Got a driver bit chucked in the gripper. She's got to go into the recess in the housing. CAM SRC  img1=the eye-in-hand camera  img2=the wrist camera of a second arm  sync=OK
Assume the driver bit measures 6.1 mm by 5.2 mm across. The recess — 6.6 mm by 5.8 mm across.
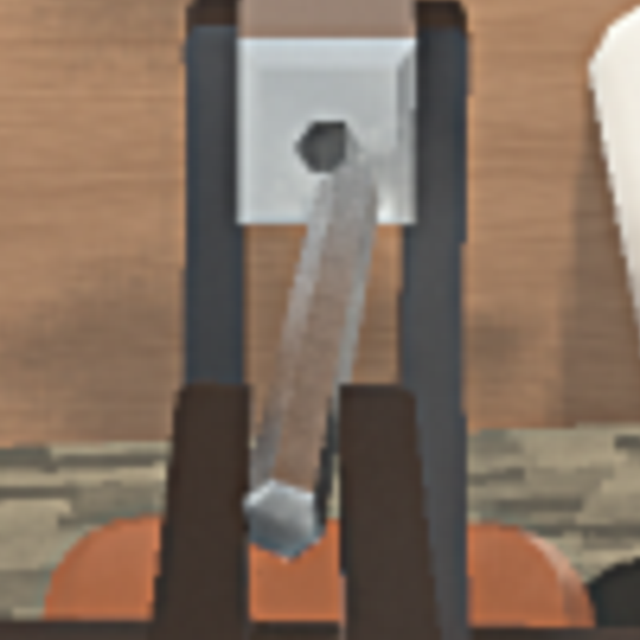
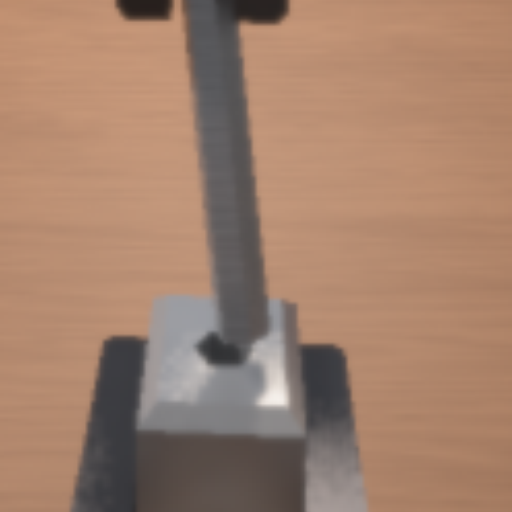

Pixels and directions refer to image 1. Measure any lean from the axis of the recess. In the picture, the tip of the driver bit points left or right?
right
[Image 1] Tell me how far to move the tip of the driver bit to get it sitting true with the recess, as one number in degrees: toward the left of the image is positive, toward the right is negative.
7°
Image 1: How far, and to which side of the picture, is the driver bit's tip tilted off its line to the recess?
7° to the right
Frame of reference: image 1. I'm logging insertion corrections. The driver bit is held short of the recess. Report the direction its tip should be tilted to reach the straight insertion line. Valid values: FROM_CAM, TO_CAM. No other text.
TO_CAM
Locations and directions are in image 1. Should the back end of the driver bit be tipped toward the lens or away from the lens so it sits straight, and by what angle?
Away from the lens, 11°
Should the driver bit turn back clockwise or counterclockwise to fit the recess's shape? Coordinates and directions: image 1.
counterclockwise
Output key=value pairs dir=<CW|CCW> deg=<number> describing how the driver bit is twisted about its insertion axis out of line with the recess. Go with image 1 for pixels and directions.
dir=CW deg=14
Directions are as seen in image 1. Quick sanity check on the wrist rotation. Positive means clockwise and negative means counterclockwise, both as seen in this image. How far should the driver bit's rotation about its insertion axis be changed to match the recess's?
-14°
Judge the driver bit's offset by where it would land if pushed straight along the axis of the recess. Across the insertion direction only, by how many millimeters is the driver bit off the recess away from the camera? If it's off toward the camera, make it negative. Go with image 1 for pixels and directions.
+2 mm
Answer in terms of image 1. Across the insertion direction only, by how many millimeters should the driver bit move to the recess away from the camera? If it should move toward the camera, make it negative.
-2 mm
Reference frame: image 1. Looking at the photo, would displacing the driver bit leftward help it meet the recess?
Yes
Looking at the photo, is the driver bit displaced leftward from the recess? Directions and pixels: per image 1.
No
